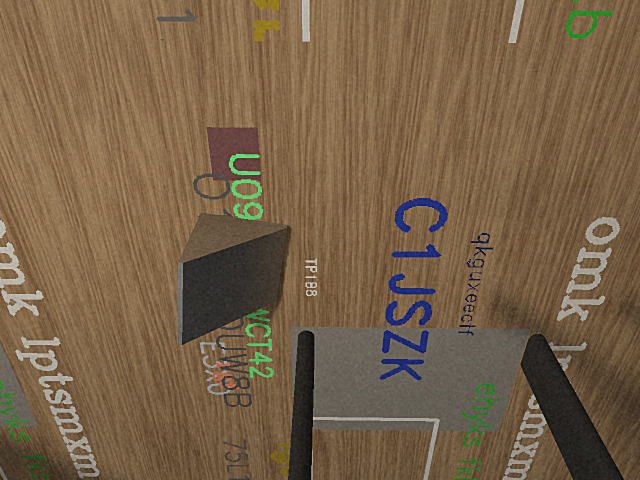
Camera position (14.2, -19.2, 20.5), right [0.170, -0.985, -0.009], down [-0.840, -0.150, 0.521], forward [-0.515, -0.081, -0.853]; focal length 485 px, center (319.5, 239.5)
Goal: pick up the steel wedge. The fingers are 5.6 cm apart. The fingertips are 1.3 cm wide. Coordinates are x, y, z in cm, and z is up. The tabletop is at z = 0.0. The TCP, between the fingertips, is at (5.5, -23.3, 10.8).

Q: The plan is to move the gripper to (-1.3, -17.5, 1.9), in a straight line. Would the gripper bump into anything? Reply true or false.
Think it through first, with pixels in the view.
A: Path of the gripper's tip: (418, 347) to (234, 301)
Height above the table: 10.8 cm to 1.9 cm
After 9.7 cm, a finger hits the steel wedge at (188, 300).
Answer: true

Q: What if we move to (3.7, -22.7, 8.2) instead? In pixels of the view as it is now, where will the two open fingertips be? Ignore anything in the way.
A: (287, 326) and (456, 329)

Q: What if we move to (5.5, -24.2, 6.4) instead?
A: (342, 259) and (502, 261)

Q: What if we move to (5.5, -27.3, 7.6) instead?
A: (435, 293) and (603, 295)

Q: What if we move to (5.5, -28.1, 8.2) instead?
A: (463, 308) and (636, 310)
